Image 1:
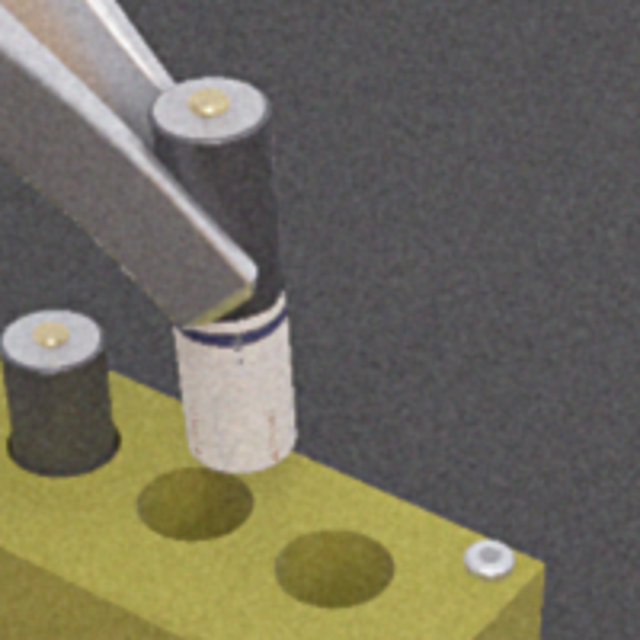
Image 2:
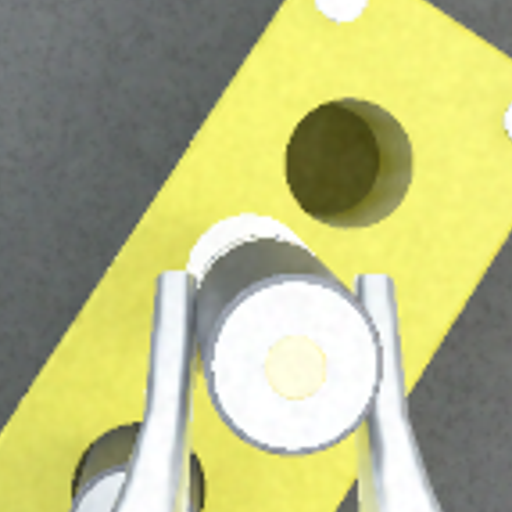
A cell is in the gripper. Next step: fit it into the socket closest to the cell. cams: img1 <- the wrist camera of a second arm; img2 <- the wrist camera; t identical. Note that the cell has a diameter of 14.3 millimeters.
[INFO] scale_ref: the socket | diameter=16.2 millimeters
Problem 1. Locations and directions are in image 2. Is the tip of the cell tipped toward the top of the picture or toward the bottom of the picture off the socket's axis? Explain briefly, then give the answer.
Tip at (248, 277)
50 mm back along its center line: (295, 365)
If it were straight, that would be at (272, 341)
The difference has a component of 24.7 px toward the bottom of the picture
At about 12.95 px/mm, that's 24.7 / 12.95 = 1.9 mm
Its rear end leans asin(1.9 / 50) = 2° that way, so its tip points toward the top of the picture
Answer: up

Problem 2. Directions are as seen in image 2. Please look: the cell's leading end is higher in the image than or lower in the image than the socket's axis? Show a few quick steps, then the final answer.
Tip at (248, 277), socket at (245, 325)
Gap along the axis ≈ 11.2 mm
Pushed straight in, it lands at (244, 268)
Its miss has a component of 56.8 px toward the top of the picture
Scale that way ≈ 8.32 px/mm
Offset = 56.8 / 8.32 = 6.8 mm
Answer: higher

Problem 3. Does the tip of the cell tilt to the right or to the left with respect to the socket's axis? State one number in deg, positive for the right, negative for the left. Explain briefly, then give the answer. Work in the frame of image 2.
Tip at (248, 277)
50 mm back along its center line: (295, 365)
If it were straight, that would be at (272, 341)
The difference has a component of 22.7 px to the right
At about 12.67 px/mm, that's 22.7 / 12.67 = 1.8 mm
Its rear end leans asin(1.8 / 50) = 2° that way, so its tip points to the left
Answer: -2
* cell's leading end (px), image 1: (242, 439)
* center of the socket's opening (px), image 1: (195, 503)
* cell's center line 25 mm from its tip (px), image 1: (226, 284)
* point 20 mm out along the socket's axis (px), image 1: (187, 384)
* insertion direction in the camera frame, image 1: [-0.04, 0.71, 0.70]
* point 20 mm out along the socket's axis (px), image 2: (252, 350)
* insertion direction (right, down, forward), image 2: [-0.07, 0.07, 1.00]
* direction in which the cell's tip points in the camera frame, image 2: [-0.10, 0.03, 0.99]
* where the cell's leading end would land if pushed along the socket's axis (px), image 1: (245, 504)

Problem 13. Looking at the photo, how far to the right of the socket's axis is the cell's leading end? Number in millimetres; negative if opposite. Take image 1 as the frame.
6.8

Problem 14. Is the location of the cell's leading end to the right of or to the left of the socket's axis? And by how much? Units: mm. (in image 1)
6.8 mm right
